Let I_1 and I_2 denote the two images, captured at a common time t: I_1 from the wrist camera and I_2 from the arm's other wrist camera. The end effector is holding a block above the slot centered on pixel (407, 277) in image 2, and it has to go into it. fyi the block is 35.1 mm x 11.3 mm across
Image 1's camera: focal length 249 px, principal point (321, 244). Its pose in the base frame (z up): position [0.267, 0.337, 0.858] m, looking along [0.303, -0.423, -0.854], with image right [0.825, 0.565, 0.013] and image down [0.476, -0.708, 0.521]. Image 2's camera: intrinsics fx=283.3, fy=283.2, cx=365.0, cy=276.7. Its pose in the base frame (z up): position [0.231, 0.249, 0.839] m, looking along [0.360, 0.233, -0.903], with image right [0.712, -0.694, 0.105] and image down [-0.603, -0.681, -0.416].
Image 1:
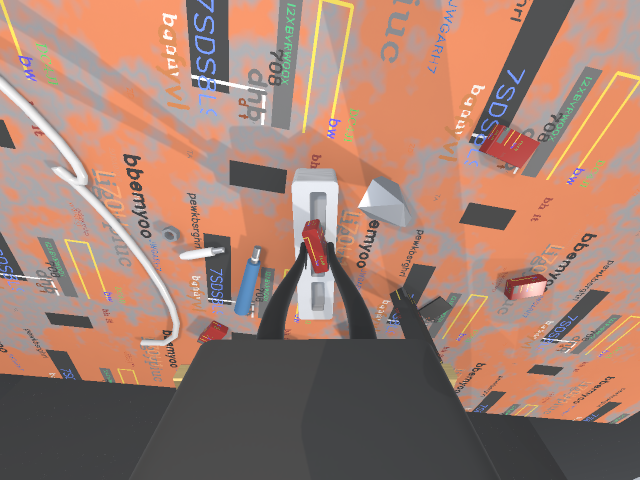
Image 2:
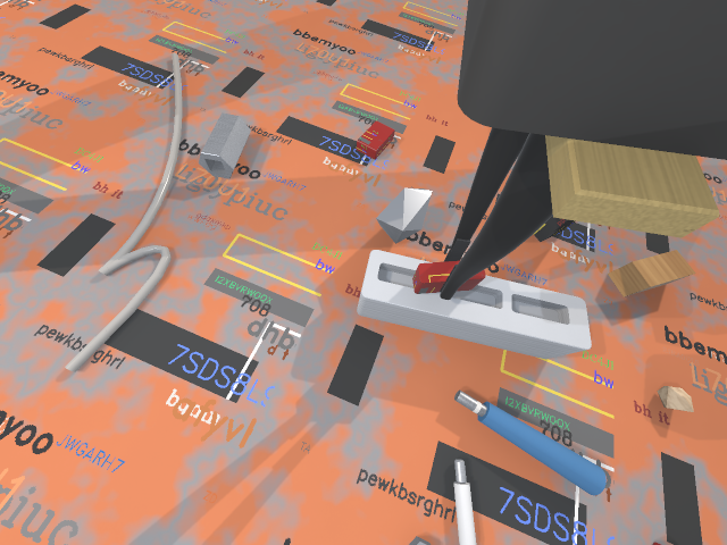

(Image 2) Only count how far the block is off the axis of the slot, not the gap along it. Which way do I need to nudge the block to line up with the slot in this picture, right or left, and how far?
Left, 20.5 mm
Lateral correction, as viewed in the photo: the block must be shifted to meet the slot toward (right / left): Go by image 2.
Left
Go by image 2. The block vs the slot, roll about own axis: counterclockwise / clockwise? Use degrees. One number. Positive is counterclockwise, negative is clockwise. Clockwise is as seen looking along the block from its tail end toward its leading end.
+16
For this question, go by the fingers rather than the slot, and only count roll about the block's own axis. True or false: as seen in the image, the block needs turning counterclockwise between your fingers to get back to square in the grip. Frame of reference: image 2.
False
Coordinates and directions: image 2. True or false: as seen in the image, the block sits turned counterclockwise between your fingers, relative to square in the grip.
True
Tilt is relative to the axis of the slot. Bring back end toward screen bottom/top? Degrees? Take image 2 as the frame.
Toward screen top, 4°
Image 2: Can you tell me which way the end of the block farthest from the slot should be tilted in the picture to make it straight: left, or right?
Right
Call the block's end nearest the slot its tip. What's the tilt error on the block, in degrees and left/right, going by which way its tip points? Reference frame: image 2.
6° right
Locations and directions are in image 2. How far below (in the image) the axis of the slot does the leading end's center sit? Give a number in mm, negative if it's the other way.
+3.8
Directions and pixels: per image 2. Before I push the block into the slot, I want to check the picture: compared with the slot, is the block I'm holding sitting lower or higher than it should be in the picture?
lower
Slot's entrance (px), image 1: (317, 214)
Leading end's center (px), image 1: (318, 240)
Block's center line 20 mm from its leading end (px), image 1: (315, 252)
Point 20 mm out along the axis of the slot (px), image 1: (317, 227)
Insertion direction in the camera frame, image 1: [-0.01, -0.52, 0.85]
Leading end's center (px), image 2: (442, 283)
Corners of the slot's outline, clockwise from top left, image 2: (380, 262), (437, 275), (435, 293), (376, 279)
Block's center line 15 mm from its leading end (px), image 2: (449, 274)
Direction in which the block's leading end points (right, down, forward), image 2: [0.00, 0.35, 0.94]
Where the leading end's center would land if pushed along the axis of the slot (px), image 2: (440, 284)
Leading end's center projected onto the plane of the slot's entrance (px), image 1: (318, 238)
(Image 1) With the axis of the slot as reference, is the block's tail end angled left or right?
Left
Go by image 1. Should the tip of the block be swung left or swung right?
It should be swung left.
